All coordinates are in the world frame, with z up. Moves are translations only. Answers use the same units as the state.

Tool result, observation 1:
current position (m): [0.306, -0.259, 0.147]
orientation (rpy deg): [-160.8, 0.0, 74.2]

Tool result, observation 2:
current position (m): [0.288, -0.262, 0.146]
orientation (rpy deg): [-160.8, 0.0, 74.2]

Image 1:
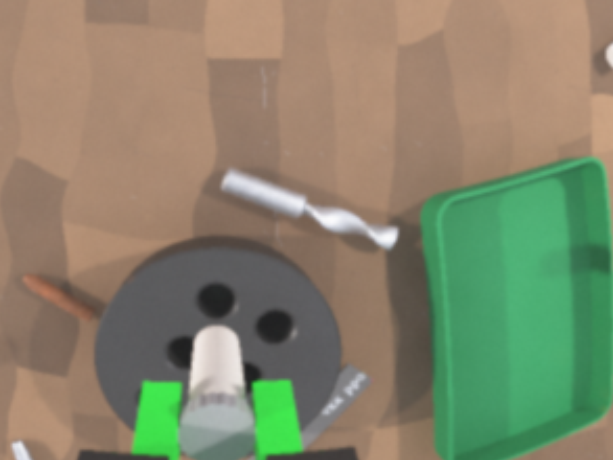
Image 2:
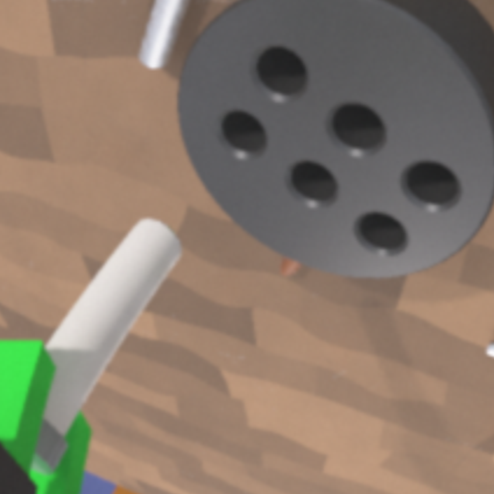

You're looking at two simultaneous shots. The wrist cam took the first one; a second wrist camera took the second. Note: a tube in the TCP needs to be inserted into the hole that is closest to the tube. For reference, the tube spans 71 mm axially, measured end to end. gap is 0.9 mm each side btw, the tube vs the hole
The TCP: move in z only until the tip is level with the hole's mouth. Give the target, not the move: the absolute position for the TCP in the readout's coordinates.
[0.288, -0.262, 0.092]
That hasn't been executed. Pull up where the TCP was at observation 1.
[0.306, -0.259, 0.147]
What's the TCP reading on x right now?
0.288
